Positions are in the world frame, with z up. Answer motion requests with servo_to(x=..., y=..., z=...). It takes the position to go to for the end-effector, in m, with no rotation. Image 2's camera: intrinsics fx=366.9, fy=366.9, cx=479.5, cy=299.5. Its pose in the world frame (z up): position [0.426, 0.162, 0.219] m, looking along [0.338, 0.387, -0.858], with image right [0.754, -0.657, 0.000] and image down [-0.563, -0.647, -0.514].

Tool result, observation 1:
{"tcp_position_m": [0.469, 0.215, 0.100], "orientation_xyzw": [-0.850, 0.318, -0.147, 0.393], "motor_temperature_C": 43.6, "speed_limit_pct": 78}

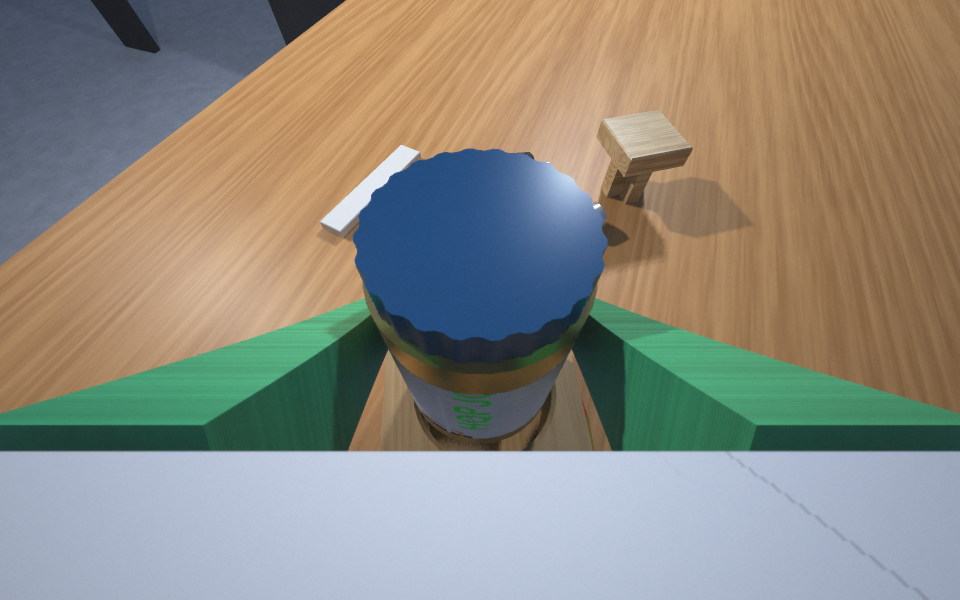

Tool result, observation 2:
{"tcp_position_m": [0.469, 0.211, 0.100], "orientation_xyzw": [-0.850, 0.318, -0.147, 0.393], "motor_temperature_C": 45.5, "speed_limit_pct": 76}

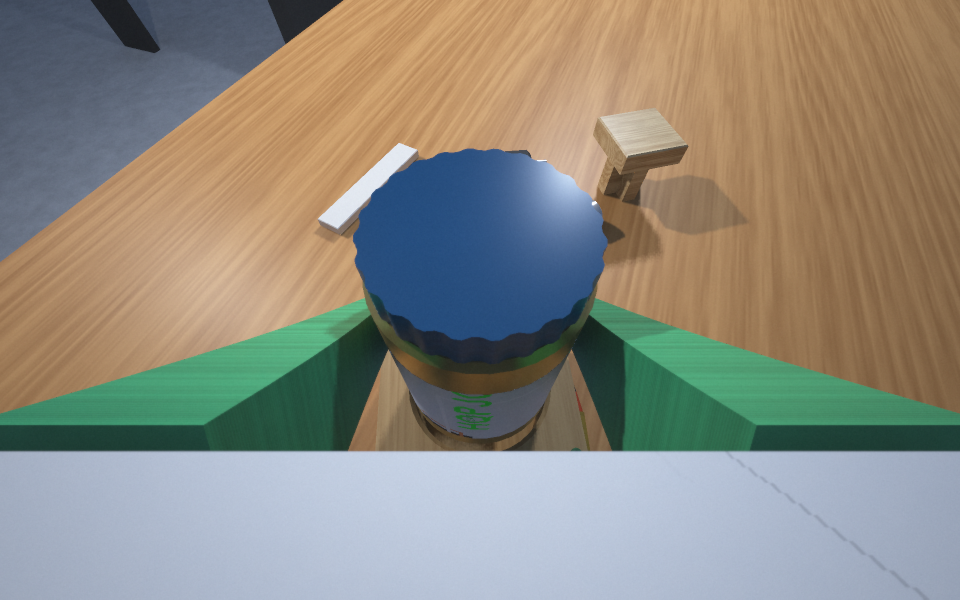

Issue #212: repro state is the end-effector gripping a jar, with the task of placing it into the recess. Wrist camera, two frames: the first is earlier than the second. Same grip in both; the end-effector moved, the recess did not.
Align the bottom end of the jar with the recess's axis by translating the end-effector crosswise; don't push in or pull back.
servo_to(x=0.468, y=0.210, z=0.100)

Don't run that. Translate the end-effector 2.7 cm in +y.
servo_to(x=0.469, y=0.238, z=0.100)

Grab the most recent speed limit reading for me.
76%

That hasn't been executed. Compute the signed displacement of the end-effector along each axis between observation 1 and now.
[0.000, -0.004, 0.000]
